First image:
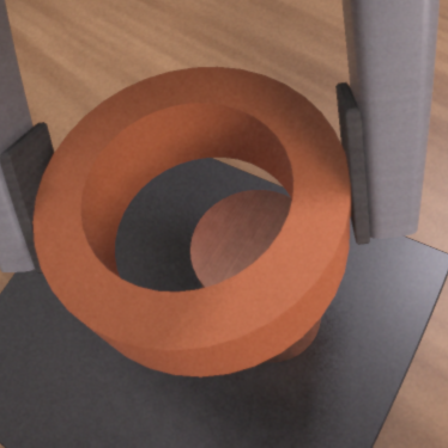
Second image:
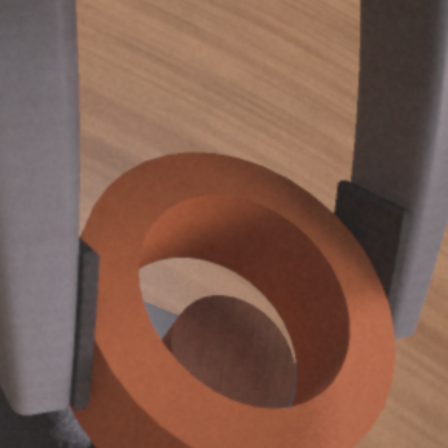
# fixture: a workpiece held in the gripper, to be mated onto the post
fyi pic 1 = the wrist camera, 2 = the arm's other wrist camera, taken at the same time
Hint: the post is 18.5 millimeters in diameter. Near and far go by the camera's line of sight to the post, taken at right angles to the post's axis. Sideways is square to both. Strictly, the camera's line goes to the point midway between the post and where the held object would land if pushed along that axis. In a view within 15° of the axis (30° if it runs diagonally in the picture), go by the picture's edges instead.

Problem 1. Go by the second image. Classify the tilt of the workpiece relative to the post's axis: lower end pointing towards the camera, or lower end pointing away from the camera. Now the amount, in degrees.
2° away
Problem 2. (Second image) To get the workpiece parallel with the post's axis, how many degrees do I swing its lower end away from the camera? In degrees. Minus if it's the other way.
-2
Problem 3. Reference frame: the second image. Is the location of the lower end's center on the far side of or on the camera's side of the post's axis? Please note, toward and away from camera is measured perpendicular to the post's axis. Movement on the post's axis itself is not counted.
Camera's side
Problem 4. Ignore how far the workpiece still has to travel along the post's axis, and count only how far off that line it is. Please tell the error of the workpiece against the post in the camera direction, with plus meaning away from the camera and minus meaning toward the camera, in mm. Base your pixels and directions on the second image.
-5.5 mm
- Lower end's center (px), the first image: (204, 236)
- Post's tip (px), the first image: (255, 245)
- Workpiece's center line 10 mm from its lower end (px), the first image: (188, 199)
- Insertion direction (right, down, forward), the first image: [0.04, 0.58, 0.82]
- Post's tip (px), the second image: (236, 357)
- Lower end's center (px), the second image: (205, 349)
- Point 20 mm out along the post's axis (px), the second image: (315, 265)
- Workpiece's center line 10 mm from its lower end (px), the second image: (240, 306)
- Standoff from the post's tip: 3.5 mm
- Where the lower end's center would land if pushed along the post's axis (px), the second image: (193, 363)
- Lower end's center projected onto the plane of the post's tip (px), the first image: (209, 247)
